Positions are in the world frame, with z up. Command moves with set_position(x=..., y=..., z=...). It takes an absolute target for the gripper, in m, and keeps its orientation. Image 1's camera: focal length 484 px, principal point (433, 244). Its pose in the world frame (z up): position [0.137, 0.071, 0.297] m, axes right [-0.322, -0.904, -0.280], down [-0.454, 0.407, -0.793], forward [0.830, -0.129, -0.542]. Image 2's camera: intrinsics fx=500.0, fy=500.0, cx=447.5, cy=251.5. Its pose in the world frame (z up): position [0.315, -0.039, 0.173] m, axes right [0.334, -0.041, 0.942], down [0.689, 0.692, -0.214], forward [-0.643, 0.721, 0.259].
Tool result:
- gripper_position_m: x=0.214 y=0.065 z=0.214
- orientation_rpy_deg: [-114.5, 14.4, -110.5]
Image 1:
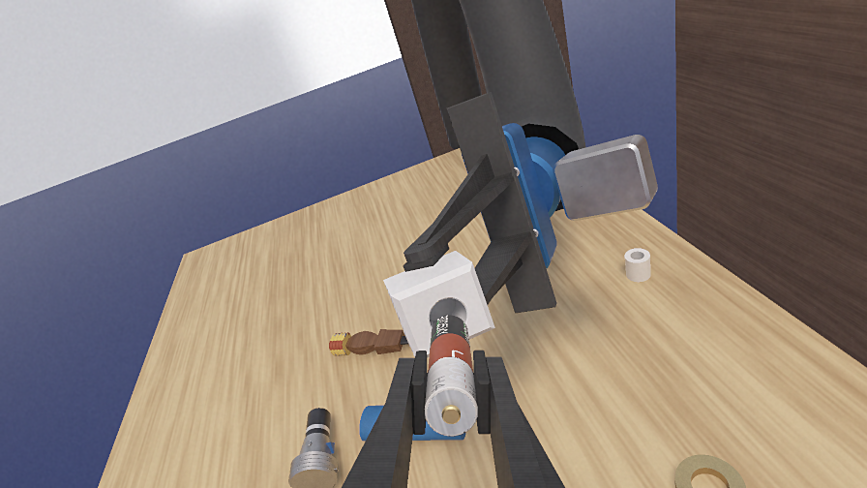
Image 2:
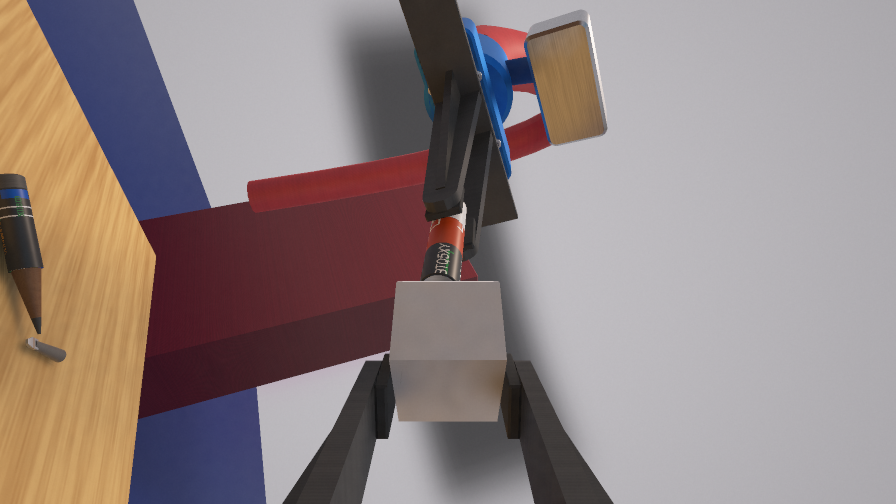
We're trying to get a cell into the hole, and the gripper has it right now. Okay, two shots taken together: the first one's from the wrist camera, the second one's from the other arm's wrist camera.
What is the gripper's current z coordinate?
0.214 m

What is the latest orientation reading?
[-114.5, 14.4, -110.5]

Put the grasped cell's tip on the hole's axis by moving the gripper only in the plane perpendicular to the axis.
set_position(x=0.214, y=0.063, z=0.215)
